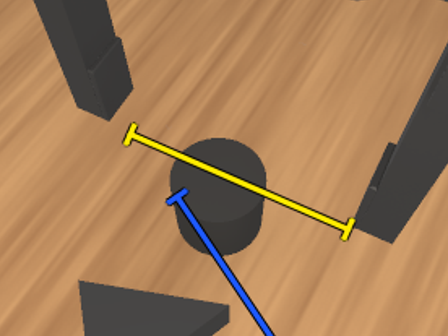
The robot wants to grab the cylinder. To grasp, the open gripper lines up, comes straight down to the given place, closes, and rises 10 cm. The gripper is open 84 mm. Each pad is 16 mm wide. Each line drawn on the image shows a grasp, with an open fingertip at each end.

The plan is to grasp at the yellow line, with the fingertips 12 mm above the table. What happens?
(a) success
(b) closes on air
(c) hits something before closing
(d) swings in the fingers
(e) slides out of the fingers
a
